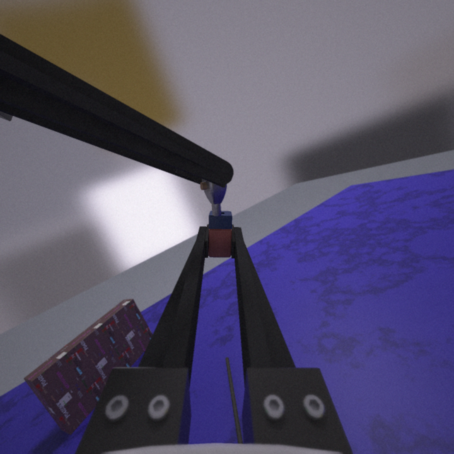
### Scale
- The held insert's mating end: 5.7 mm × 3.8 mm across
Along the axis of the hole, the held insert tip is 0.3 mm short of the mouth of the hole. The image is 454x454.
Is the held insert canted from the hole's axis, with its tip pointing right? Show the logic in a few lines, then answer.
Tip at (217, 215)
10 mm back along its center line: (215, 196)
If it were straight, that would be at (217, 196)
The difference has a component of 1.9 px left
At about 1.96 px/mm, that's 1.9 / 1.96 = 1.0 mm
Its tail end leans asin(1.0 / 10) = 6° that way, so its tip points right
Answer: Yes
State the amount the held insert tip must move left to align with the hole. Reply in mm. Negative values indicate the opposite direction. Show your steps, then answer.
Tip at (217, 215), hole at (220, 213)
Gap along the axis ≈ 0.3 mm
Pushed straight in, it lands at (216, 216)
Its miss has a component of 3.6 px left
Scale that way ≈ 1.85 px/mm
Offset = 3.6 / 1.85 = 1.9 mm
Answer: -1.9
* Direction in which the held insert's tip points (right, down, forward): [0.07, 0.97, 0.24]
